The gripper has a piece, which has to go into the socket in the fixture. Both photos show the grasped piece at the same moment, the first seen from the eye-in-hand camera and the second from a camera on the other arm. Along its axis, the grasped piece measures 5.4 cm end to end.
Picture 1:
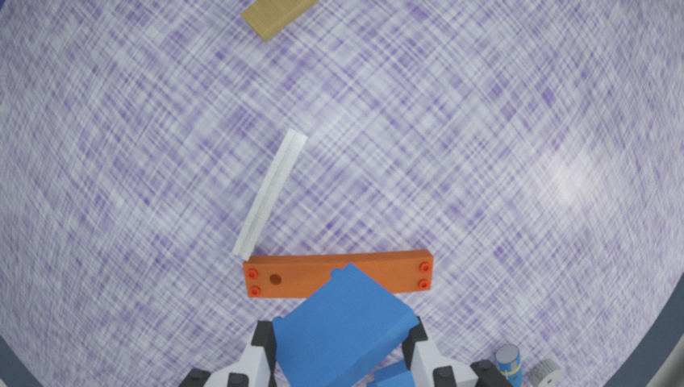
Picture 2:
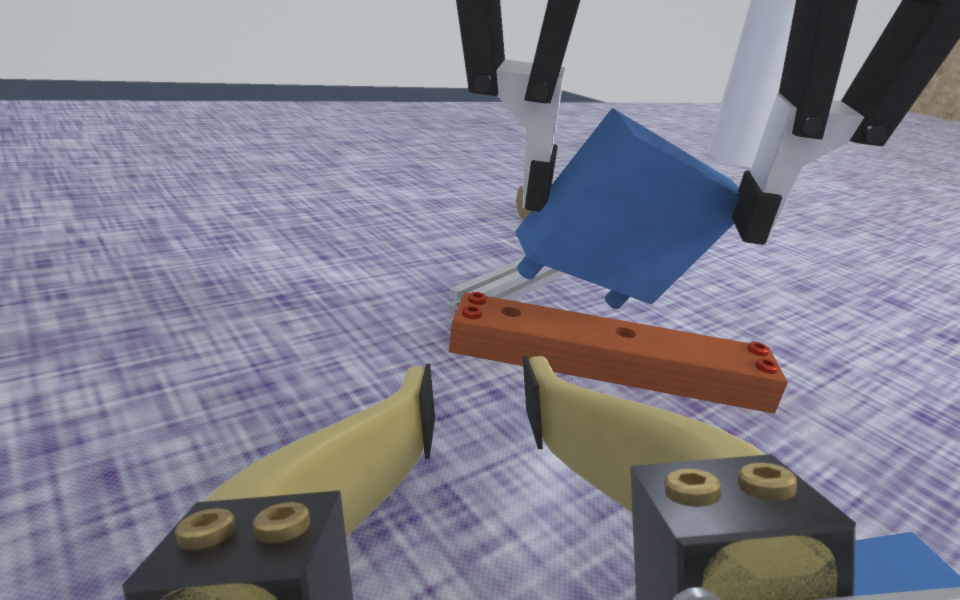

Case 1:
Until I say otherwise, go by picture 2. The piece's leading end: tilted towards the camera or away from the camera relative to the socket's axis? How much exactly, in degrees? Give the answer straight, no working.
away, 3°
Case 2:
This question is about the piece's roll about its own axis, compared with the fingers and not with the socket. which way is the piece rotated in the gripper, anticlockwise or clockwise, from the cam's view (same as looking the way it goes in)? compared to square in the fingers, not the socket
anticlockwise
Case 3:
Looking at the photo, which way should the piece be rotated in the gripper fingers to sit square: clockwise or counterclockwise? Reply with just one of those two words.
clockwise
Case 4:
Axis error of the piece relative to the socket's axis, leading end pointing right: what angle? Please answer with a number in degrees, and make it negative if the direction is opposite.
-28
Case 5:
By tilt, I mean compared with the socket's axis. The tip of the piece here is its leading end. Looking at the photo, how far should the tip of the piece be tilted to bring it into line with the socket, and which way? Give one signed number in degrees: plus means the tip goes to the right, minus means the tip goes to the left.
28°
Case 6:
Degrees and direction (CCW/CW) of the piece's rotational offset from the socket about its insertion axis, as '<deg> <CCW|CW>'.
30 CCW
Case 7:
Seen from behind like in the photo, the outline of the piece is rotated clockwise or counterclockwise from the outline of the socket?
counterclockwise
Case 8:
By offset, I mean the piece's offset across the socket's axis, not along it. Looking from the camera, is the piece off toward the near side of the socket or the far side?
Near side
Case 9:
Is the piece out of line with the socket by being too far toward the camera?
Yes
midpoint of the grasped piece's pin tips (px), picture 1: (306, 296)
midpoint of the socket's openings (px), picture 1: (310, 279)
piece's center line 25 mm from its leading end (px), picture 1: (329, 324)
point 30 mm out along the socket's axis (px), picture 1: (307, 309)
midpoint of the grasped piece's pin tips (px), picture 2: (569, 289)
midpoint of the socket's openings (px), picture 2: (567, 322)
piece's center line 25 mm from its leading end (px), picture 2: (620, 232)
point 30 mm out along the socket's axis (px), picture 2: (585, 239)
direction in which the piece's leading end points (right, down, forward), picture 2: [-0.55, 0.67, 0.50]
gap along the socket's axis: 13 mm
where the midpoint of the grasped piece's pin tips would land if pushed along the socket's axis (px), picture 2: (562, 325)
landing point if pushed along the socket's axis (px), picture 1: (307, 284)
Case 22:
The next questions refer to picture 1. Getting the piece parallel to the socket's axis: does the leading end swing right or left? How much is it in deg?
right, 28°
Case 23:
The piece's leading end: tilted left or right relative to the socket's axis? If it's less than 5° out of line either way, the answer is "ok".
left
